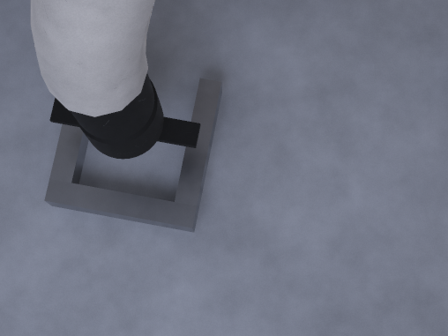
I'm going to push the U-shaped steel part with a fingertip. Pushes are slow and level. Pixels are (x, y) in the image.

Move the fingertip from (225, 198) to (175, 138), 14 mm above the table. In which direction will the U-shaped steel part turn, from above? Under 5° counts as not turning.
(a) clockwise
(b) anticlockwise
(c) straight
b
